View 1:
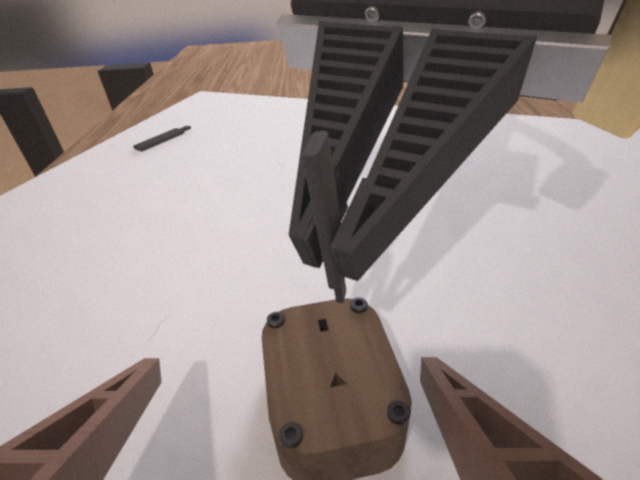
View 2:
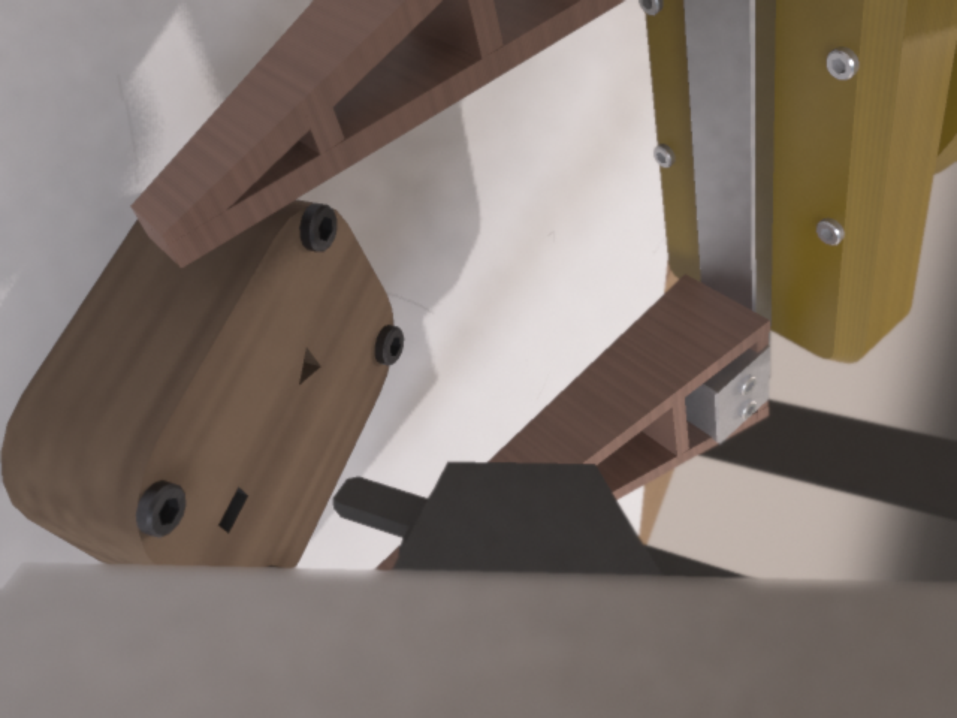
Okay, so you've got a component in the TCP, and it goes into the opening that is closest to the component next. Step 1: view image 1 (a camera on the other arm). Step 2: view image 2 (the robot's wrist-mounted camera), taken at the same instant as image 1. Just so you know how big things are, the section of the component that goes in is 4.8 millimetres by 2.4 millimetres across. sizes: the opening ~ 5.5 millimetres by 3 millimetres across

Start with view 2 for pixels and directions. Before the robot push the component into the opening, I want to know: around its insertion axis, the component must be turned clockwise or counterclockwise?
Counterclockwise
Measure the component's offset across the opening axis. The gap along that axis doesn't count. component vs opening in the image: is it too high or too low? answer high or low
high
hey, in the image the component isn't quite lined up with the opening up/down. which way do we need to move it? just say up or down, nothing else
down
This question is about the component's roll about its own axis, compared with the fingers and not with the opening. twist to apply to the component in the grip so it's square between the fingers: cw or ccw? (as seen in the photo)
cw
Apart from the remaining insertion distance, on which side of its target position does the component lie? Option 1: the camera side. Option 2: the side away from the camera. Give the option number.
1
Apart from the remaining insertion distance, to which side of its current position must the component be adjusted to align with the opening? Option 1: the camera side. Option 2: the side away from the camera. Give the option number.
2
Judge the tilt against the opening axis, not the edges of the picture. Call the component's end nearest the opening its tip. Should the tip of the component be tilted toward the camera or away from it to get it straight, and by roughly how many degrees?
Away from the camera, 6.2°
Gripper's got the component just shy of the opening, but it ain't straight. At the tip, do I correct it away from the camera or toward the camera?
Away
